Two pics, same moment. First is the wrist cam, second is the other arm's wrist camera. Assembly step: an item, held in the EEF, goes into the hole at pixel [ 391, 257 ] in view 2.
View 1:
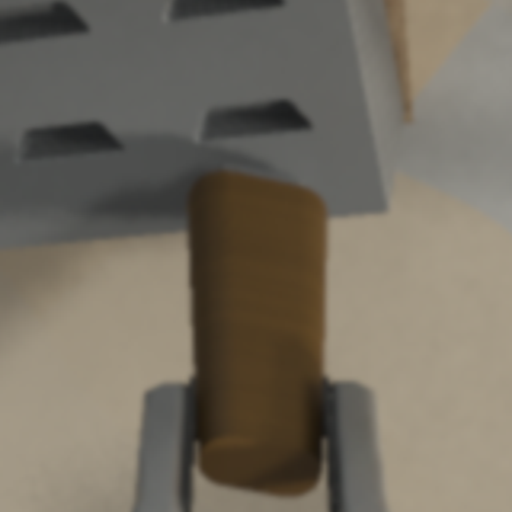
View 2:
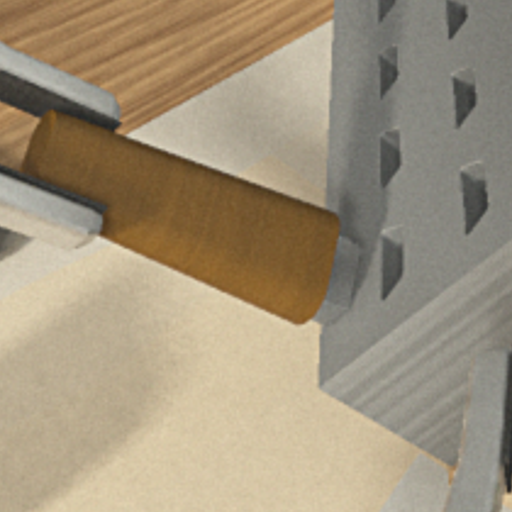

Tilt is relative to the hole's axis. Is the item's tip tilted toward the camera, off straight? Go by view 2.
No.

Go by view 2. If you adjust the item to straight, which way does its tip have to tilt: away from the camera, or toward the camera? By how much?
Toward the camera, 4 degrees

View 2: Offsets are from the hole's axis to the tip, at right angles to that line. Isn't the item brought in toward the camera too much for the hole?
No

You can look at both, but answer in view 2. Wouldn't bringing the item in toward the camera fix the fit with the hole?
Yes

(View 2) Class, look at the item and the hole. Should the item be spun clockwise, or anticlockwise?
anticlockwise

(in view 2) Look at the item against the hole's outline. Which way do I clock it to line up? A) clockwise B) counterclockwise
B

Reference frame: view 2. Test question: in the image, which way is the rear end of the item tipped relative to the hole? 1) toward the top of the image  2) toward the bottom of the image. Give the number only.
2

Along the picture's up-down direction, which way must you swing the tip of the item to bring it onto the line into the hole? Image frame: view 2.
Downward

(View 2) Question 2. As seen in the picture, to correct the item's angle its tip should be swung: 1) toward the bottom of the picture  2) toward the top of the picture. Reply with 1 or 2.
1

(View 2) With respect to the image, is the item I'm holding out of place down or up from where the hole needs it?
down

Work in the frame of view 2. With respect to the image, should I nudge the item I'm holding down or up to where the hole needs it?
up
